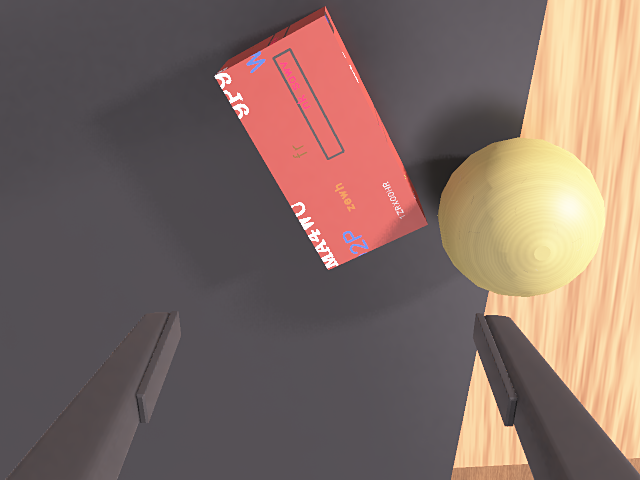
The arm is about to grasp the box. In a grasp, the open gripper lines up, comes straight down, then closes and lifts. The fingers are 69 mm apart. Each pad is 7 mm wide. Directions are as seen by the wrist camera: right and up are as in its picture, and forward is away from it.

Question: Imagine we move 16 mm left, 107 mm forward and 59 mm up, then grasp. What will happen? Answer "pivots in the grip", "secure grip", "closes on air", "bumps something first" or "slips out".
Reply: bumps something first

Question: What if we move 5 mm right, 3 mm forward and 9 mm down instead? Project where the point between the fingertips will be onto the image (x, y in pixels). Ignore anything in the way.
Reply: (346, 361)

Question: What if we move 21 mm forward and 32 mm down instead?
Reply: (325, 431)
